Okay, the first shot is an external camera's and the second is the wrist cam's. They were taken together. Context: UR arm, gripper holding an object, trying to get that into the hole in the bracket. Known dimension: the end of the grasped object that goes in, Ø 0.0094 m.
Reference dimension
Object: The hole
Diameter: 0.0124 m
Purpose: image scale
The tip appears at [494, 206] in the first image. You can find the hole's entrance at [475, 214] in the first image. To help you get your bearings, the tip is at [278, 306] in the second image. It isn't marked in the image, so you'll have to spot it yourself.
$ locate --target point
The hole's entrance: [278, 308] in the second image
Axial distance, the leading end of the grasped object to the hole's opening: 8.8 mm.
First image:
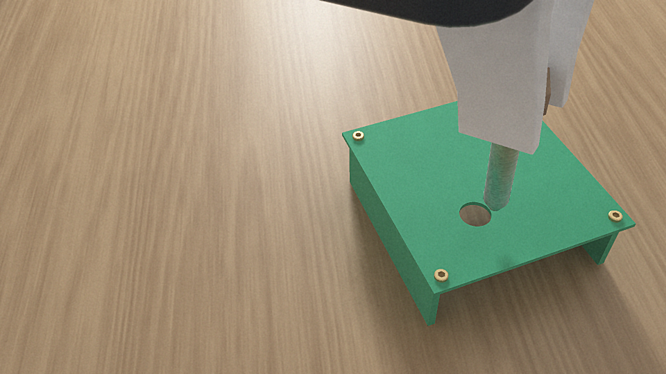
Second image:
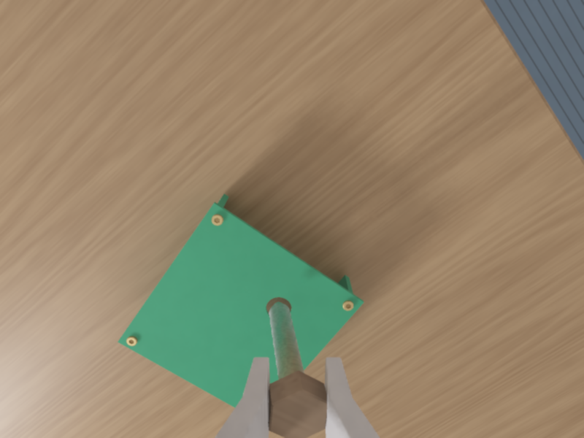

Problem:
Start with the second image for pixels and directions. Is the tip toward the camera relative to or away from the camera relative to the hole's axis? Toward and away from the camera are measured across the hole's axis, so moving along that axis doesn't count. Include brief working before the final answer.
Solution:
The second image: tip at [278, 306], hole at [278, 308]
The first image: tip at [494, 206], hole at [475, 214]
Let g be the gap along the axis, d the offset away from the second image's camera, and s the offset to the right in the second image
s ≈ -0.3 mm
In the second image it looks -1.1 mm out along the axis: 0.52 g + 0.85 d = -1.1
In the first image it looks 6.3 mm across the axis (right is positive): -0.94 d - 0.35 s = 6.3
Solving: g = 8.7 mm, d = -6.6 mm
=> Toward
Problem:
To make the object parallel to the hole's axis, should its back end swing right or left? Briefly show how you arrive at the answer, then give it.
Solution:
Tip at [278, 306]
50 mm back along its center line: [292, 380]
If it were straight, that would be at [272, 381]
The difference has a component of 20.0 px right
At about 2.86 px/mm, that's 20.0 / 2.86 = 7.0 mm
Its back end leans asin(7.0 / 50) = 8° that way, so its tip points left
=> Left
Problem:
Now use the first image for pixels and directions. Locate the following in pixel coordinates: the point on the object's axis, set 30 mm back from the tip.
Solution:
[503, 156]
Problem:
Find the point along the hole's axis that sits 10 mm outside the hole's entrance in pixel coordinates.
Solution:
[479, 197]
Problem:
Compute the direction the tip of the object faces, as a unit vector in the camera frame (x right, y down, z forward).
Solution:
[0.10, 0.58, 0.81]
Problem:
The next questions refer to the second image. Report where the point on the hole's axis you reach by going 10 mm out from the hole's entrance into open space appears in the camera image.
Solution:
[277, 320]
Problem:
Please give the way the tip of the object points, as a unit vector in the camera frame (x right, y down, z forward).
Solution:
[-0.14, -0.33, 0.93]
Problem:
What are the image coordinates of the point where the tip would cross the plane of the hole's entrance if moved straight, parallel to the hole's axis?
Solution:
[279, 296]
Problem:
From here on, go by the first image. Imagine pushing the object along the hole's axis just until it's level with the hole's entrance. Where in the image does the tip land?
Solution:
[490, 221]
